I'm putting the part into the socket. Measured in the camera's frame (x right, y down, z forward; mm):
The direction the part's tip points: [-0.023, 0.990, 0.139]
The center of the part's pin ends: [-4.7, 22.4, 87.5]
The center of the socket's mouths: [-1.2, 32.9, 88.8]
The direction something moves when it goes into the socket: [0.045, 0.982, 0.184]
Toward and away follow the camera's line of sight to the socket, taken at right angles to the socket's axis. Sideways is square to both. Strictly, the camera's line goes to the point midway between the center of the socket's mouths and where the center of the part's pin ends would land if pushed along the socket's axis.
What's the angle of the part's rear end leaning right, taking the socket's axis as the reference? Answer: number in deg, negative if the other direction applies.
4.0
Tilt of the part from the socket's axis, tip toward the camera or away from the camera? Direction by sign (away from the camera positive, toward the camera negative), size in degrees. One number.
-2.4
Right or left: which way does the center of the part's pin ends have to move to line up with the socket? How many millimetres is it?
Right, 2.9 mm
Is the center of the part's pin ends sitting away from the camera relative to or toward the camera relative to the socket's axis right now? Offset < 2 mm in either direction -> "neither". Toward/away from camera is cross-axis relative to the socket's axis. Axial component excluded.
neither
